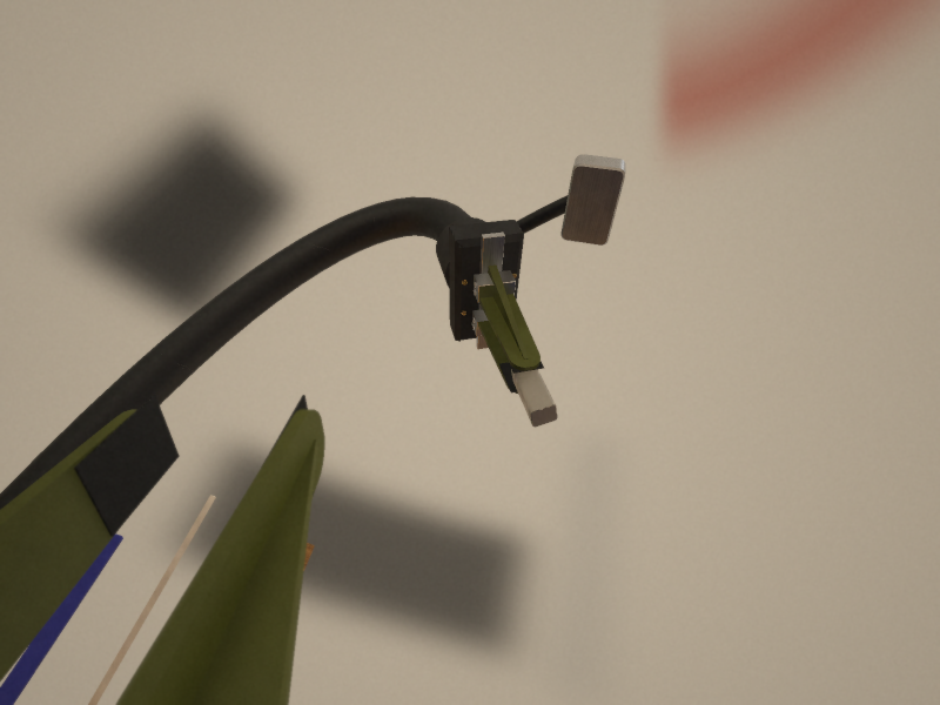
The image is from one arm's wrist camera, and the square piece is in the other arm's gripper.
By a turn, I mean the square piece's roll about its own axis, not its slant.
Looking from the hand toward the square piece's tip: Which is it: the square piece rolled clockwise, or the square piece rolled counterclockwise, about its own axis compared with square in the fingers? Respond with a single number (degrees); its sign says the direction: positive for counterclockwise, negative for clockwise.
-13
